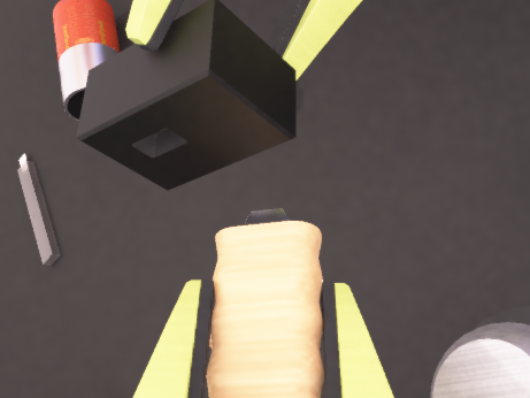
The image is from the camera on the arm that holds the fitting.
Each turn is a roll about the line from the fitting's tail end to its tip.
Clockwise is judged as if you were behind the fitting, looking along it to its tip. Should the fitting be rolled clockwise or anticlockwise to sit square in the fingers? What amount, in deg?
clockwise, 15.3°
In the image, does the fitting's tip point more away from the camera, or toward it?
away
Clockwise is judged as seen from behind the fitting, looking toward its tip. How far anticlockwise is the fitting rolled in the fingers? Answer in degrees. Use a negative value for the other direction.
15.3
